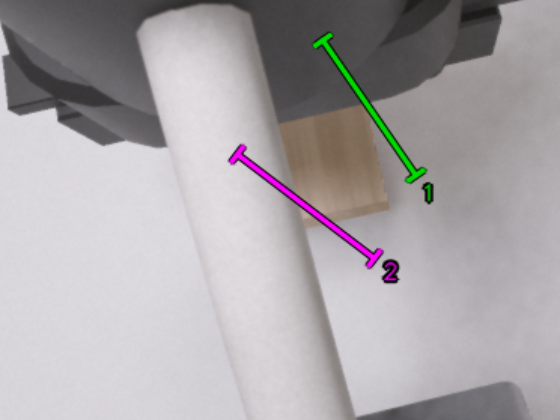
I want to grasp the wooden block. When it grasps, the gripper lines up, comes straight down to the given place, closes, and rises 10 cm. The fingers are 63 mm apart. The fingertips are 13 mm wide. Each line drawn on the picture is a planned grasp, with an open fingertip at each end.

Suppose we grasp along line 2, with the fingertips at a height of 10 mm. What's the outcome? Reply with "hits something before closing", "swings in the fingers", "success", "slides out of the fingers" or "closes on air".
slides out of the fingers
